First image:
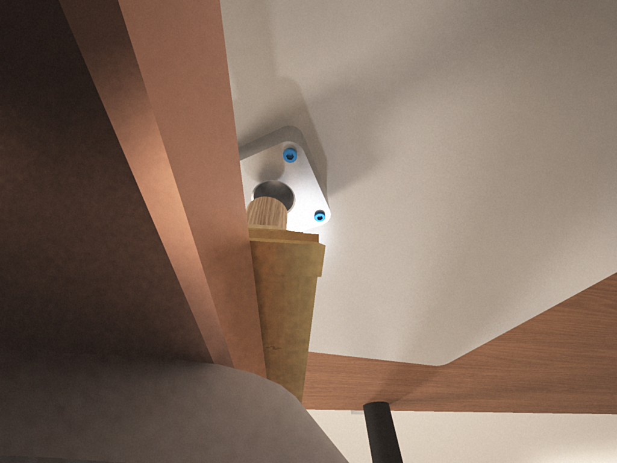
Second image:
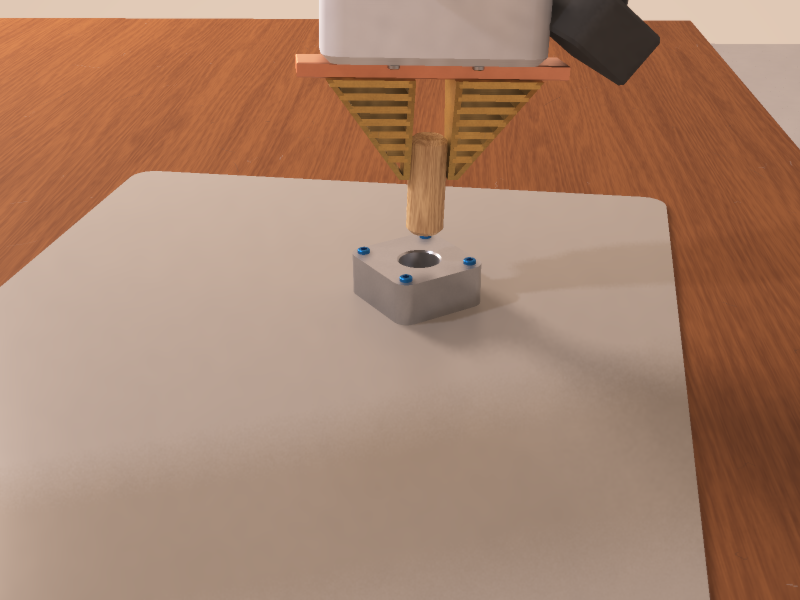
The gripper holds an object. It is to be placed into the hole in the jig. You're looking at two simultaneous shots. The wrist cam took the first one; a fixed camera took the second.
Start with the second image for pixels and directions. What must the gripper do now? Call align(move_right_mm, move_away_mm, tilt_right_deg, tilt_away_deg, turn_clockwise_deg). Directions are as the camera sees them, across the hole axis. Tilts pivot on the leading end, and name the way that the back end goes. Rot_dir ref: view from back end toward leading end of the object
align(-2.3, -1.7, -2, 0, 0)
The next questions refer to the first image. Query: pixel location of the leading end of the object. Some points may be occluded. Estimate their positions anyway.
(267, 211)
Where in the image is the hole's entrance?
(273, 199)
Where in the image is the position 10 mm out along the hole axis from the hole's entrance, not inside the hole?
(271, 213)
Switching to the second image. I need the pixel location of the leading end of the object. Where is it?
(424, 231)
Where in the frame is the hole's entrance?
(419, 258)
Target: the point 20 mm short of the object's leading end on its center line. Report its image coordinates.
(426, 187)
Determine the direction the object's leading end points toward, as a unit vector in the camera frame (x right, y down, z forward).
[-0.03, 0.90, 0.43]
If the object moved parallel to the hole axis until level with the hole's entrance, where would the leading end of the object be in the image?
(424, 257)
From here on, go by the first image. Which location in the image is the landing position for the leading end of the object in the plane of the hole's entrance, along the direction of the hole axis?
(270, 195)
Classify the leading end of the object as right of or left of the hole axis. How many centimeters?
0.18 cm left
